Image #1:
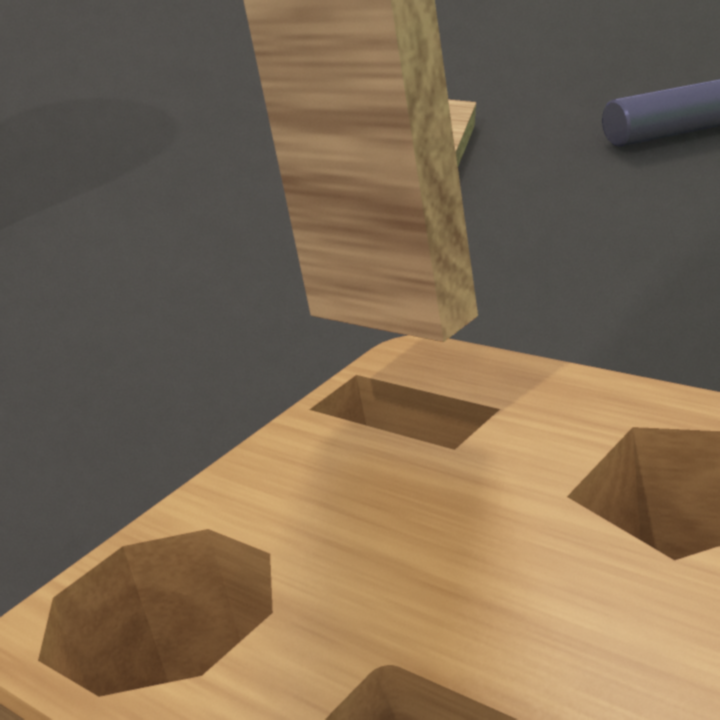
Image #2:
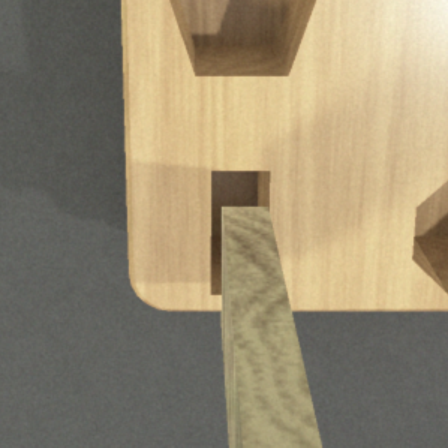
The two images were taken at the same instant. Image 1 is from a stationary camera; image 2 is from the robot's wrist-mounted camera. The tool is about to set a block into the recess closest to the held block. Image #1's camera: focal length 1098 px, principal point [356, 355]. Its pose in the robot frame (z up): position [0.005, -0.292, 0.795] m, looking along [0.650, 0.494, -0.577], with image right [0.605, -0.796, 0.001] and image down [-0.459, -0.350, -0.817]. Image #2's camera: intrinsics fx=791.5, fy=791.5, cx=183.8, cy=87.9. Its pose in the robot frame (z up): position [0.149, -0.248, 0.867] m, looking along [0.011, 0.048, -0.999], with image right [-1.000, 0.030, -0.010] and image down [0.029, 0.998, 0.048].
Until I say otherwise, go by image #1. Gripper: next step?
It's lined up and straight, so push it straight in.

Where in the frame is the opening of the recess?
[401, 409]

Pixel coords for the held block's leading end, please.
[392, 316]

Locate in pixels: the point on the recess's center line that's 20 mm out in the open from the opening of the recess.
[384, 313]

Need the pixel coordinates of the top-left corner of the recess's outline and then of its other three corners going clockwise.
[308, 409], [356, 374], [500, 409], [454, 449]

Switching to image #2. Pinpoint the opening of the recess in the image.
[239, 234]

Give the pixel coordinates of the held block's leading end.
[244, 266]

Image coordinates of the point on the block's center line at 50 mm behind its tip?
[263, 412]

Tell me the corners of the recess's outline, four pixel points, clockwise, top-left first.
[211, 170], [270, 170], [267, 294], [210, 295]

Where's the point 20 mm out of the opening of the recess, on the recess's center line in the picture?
[245, 273]

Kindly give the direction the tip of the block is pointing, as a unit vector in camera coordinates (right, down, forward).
[0.01, -0.27, 0.96]

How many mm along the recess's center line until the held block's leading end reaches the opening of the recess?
19.5 mm

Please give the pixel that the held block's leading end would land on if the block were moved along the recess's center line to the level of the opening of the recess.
[239, 228]

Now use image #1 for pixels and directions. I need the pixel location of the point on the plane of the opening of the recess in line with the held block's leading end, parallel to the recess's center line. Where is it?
[408, 410]

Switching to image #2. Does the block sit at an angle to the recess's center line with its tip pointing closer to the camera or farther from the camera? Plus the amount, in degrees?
0°
